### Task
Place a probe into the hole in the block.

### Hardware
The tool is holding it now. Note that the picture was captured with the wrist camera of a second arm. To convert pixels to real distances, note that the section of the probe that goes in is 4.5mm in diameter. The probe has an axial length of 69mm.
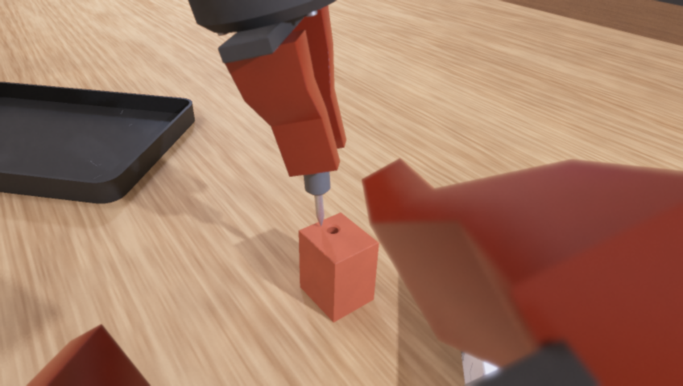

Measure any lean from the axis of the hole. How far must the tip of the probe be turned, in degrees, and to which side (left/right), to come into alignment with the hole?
4.4 degrees, left

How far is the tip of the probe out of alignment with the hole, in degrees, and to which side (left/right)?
4.4 degrees, right

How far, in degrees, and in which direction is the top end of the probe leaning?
4.4° to the left

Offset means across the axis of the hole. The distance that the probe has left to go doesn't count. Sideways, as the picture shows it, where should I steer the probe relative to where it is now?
Further right

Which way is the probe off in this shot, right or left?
It's off to the left.
